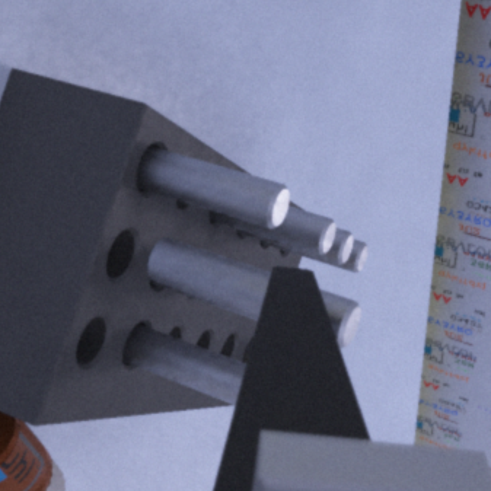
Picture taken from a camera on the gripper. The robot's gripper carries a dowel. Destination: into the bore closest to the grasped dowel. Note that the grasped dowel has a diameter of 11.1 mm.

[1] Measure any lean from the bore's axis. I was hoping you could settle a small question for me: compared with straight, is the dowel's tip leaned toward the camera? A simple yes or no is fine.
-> No
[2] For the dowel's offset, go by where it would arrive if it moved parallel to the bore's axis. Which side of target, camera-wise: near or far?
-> Near.
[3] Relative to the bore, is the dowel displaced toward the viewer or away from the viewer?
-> Toward the viewer
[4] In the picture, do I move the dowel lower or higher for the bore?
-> Move it lower in the picture.
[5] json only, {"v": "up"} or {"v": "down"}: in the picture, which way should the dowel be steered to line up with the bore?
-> {"v": "down"}
